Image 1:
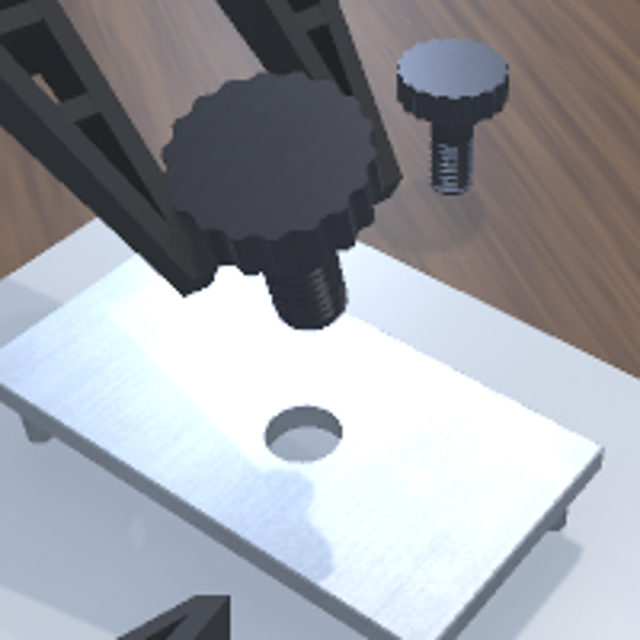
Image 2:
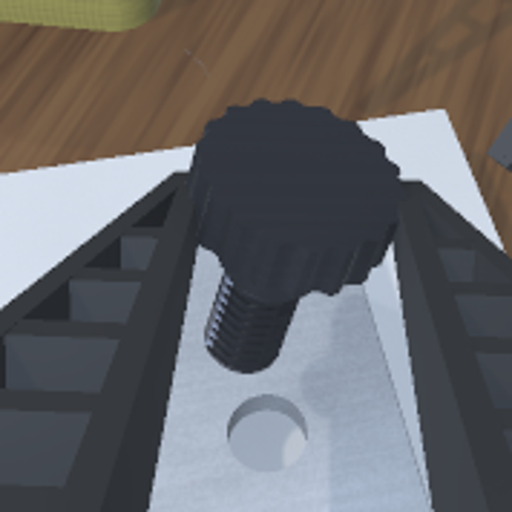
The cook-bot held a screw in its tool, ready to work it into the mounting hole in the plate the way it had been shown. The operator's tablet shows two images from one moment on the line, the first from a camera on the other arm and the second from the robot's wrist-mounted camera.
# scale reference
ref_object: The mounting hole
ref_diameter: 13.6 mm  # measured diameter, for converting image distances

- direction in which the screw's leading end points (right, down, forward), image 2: [-0.24, 0.80, 0.55]
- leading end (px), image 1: [311, 301]
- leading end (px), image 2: [241, 342]
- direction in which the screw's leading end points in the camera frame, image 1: [0.04, 0.47, 0.88]
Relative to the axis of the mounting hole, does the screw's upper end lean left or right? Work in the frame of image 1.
left
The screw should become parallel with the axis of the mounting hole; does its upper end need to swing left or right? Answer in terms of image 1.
right
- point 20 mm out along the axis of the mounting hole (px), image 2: [268, 372]
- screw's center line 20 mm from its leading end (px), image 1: [289, 225]
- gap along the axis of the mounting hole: 28 mm
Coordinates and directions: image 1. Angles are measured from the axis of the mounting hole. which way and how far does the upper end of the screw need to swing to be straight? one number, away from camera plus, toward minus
+14°
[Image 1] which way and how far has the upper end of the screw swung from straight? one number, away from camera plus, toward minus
-14°
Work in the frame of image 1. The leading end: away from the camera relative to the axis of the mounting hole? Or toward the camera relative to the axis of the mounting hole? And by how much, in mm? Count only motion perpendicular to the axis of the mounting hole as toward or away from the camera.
2 mm away
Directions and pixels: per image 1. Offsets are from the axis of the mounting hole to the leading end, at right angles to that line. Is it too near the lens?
No
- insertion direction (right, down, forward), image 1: [-0.03, 0.68, 0.73]
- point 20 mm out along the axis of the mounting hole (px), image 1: [294, 350]
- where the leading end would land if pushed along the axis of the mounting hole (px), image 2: [242, 431]
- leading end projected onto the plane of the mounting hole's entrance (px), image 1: [322, 422]
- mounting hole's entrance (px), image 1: [303, 433]
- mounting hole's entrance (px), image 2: [267, 432]
